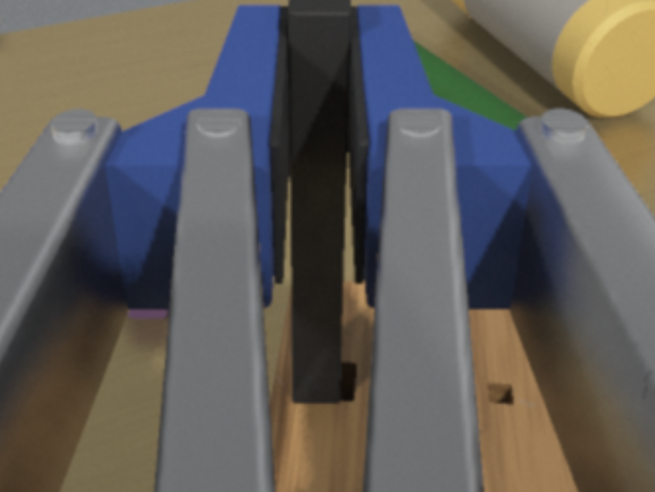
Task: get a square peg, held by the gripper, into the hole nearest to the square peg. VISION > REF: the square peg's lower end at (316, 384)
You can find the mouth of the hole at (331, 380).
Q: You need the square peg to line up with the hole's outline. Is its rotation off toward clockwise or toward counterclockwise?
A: It's off toward counterclockwise.

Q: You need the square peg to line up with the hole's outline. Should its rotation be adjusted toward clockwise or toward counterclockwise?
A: It should be adjusted toward clockwise.

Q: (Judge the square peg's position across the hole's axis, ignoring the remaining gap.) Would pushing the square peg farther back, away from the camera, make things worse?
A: No

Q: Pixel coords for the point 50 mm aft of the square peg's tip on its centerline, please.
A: (318, 150)

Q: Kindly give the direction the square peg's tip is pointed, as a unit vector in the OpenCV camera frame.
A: [-0.01, 0.87, 0.49]

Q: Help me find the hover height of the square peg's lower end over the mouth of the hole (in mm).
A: 0.2 mm

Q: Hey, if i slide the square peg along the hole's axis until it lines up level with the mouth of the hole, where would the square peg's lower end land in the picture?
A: (316, 385)
